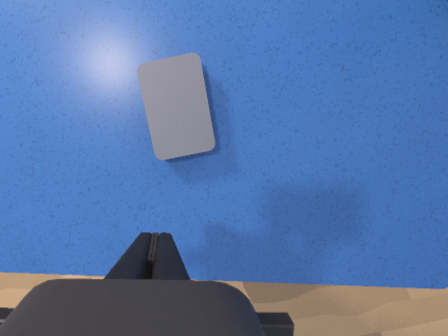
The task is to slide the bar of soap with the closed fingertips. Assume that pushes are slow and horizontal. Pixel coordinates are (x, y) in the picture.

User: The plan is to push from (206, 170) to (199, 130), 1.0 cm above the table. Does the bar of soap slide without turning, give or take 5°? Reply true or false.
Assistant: false
